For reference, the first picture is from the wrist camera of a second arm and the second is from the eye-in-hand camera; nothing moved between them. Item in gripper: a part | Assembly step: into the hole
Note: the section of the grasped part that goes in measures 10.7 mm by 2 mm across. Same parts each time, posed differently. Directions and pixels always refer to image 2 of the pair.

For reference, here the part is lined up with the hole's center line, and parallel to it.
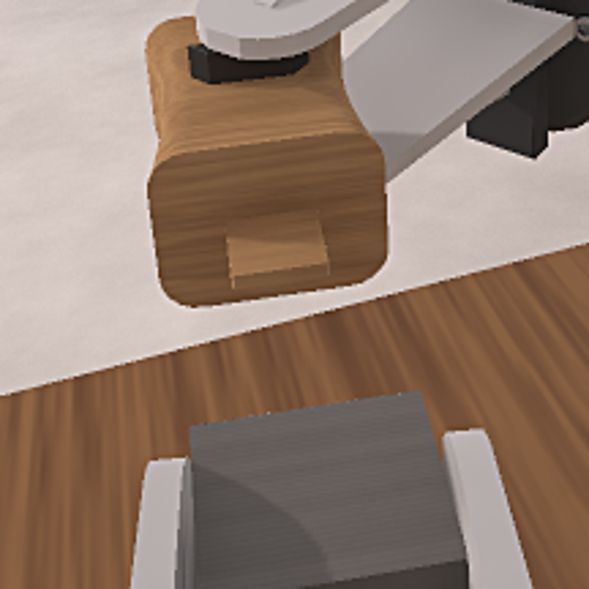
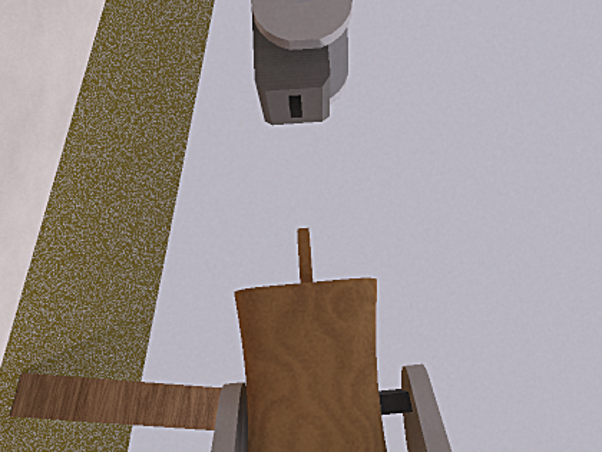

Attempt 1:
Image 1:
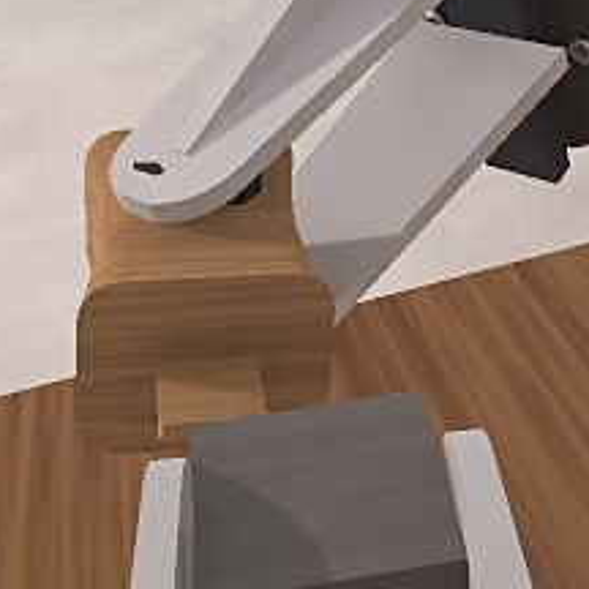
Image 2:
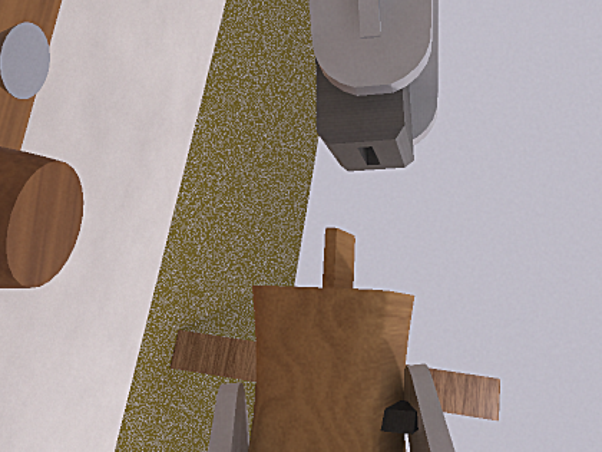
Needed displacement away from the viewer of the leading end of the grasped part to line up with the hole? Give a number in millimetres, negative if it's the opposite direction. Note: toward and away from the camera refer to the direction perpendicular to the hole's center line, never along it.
-9.7
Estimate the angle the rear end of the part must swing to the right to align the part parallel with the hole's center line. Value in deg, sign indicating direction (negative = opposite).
4
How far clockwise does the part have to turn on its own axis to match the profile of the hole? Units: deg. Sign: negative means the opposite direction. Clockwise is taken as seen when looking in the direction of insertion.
7
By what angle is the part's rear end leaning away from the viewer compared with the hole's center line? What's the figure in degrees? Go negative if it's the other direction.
2

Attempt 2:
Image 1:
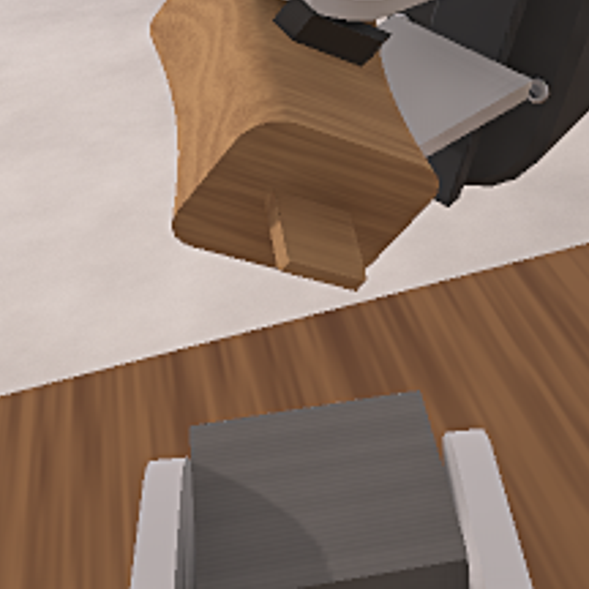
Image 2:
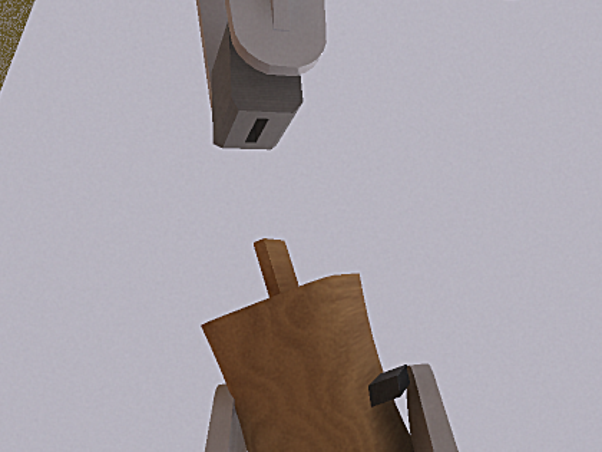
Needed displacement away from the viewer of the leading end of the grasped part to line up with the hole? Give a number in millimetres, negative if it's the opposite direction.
4.4
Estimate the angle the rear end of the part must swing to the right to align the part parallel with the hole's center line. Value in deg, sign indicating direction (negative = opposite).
-13
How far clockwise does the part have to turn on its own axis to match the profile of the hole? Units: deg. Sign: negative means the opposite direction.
35
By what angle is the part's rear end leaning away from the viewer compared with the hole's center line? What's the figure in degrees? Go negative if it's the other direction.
6

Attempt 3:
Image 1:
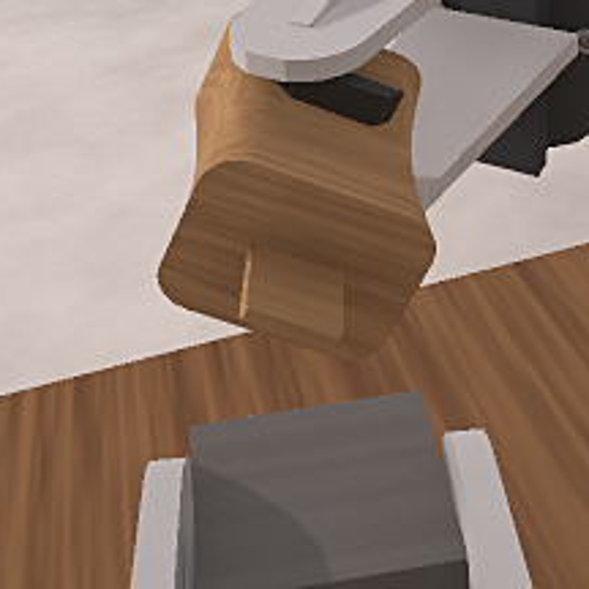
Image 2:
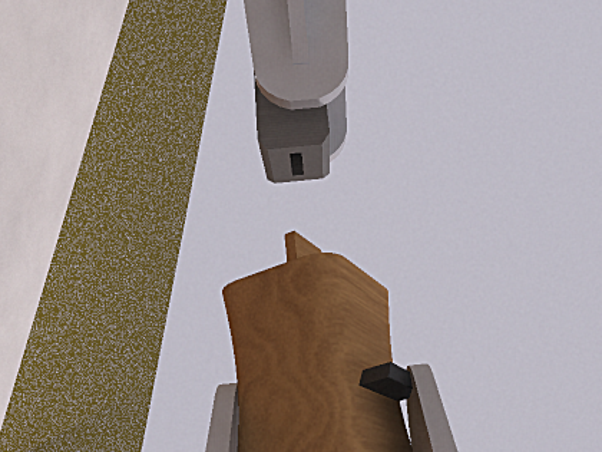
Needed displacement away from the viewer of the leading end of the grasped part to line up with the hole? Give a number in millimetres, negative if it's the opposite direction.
0.1
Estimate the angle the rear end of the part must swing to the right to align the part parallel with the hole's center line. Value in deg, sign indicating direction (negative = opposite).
-2
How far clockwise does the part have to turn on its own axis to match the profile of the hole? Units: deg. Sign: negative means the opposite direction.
26
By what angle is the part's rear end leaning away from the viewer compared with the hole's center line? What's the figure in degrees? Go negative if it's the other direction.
-10
